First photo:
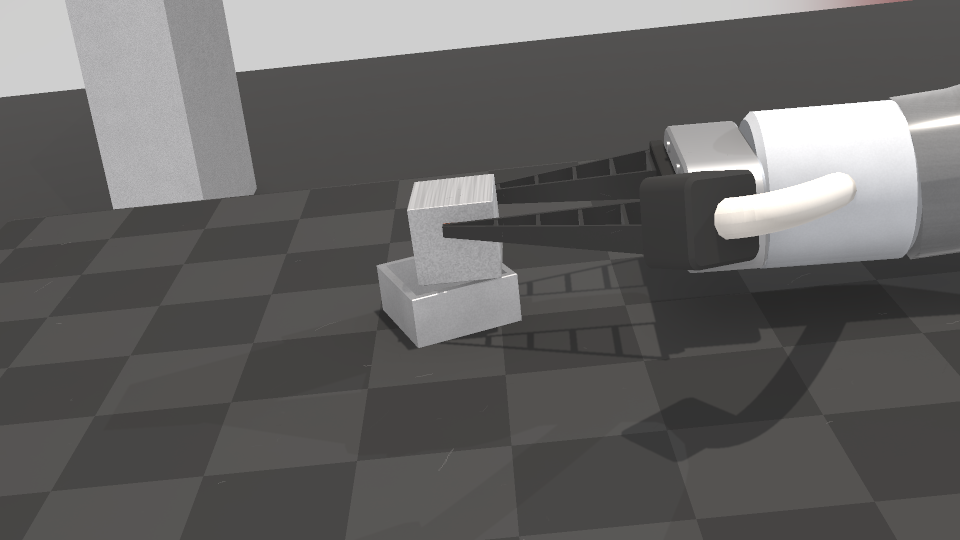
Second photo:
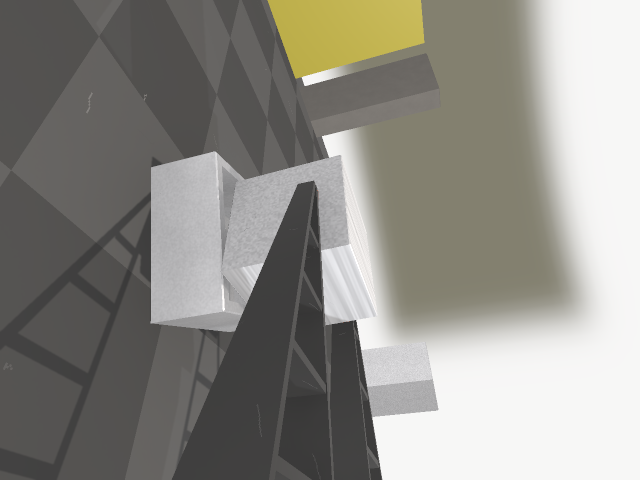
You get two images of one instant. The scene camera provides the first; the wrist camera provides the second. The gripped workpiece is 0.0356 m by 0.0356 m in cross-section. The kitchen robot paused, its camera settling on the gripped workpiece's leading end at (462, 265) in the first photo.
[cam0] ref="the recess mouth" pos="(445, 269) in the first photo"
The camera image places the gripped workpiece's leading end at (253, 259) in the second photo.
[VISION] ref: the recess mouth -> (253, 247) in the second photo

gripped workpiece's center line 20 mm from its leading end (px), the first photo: (456, 223)
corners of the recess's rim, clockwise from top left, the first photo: (385, 265), (470, 244), (507, 272), (416, 295)
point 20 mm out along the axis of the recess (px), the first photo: (439, 226)
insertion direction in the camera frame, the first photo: [0.10, 0.92, 0.37]
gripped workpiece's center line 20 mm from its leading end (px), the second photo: (313, 246)
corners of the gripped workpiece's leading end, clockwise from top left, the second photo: (235, 182), (276, 250), (271, 334), (219, 272)
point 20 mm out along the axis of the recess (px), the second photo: (310, 236)
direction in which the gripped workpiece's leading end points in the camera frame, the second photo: [-0.96, 0.21, 0.20]
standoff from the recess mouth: 2 mm
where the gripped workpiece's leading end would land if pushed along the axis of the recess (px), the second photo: (247, 260)
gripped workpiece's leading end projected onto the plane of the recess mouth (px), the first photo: (462, 270)

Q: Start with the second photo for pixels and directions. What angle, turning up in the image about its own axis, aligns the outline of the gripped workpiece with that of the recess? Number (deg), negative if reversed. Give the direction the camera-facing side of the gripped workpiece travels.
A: -24

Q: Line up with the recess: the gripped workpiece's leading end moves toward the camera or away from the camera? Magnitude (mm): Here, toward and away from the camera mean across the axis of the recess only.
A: away, 8 mm

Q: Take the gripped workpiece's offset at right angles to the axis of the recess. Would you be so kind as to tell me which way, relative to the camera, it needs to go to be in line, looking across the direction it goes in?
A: Away from the camera

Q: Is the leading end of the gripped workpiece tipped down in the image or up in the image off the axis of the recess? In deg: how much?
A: down, 2°

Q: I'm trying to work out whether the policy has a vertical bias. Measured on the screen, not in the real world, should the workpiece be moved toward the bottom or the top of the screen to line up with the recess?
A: Top

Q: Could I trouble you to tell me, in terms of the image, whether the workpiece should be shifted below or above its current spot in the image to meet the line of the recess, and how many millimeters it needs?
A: Above, 4 mm
